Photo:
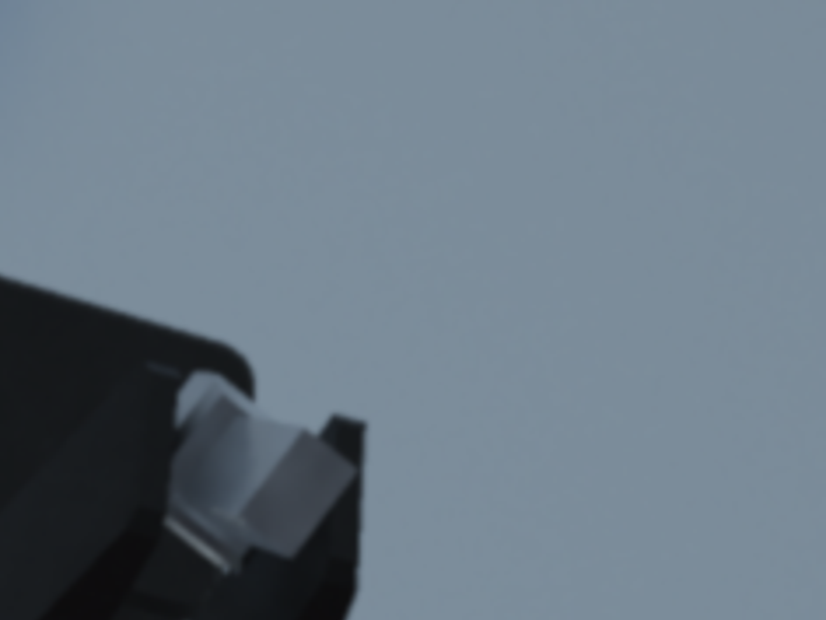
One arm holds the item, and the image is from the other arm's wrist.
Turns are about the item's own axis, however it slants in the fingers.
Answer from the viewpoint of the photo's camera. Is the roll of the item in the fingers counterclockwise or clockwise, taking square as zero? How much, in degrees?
Clockwise, 23 degrees
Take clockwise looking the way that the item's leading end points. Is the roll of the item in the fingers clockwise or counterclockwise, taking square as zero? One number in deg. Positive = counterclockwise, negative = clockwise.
23
